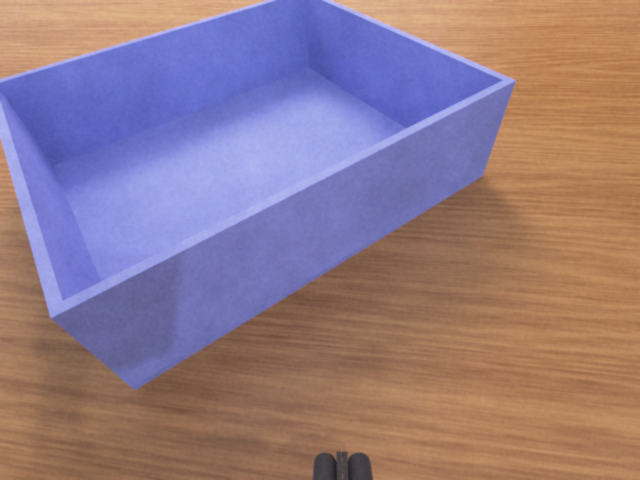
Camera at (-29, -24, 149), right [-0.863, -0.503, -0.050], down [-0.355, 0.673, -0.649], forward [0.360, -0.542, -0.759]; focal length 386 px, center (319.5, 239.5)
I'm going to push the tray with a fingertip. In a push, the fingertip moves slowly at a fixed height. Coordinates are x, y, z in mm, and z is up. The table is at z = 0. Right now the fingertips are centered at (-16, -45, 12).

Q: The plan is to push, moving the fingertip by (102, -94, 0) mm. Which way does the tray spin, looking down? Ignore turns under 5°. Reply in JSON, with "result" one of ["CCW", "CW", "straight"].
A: {"result": "straight"}
